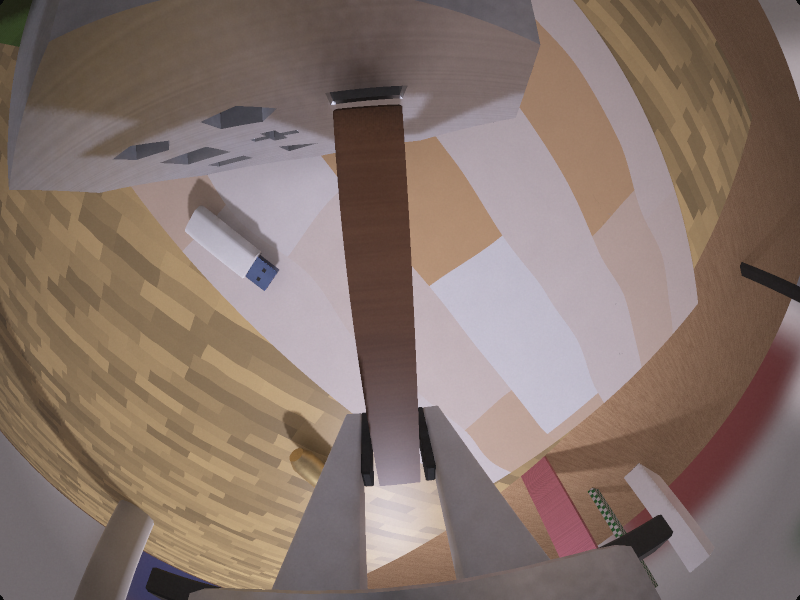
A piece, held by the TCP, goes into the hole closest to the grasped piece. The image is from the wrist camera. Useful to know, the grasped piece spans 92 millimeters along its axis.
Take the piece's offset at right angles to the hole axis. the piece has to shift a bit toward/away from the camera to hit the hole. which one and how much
toward, 3.1 mm
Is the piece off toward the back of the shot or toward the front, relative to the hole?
Toward the back
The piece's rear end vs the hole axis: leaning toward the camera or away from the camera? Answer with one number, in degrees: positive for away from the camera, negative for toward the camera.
0.0
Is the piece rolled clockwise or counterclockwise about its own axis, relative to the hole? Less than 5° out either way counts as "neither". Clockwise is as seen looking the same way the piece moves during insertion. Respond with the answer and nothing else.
neither
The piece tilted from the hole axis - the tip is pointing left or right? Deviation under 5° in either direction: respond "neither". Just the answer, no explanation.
neither
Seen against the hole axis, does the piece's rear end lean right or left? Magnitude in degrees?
1.4° left
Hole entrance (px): [366, 94]
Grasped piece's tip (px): [367, 109]
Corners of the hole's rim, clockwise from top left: [328, 93], [403, 86], [399, 97], [333, 103]
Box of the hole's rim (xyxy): [328, 86, 403, 103]
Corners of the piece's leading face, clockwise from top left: [335, 108], [399, 104], [396, 111], [338, 115]
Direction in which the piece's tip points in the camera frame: [-0.06, -0.93, -0.36]
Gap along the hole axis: 2.0 mm
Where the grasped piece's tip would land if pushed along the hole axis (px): [366, 99]
